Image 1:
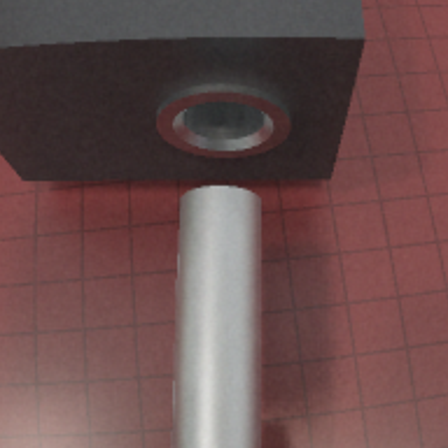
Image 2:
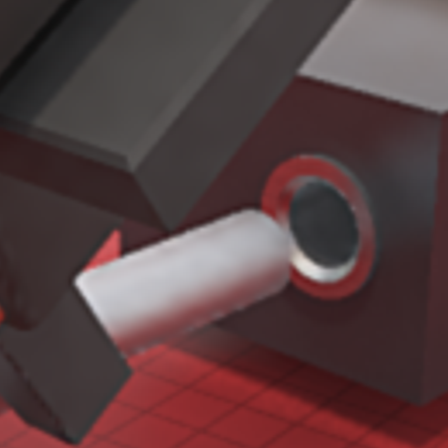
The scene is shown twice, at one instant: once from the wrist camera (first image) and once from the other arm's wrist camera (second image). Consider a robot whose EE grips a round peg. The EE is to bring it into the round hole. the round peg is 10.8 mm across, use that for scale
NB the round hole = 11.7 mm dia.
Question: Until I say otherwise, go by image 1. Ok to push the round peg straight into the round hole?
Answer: Yes. It's lined up and straight, so push it straight in.
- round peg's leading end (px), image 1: (221, 202)
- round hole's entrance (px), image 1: (223, 127)
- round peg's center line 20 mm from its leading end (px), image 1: (217, 352)
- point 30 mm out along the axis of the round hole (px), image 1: (218, 341)
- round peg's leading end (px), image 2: (258, 252)
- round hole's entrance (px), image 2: (316, 228)
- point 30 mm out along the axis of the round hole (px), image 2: (151, 296)
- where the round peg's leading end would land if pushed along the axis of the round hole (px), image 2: (316, 228)
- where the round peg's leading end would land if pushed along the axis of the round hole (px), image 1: (223, 127)
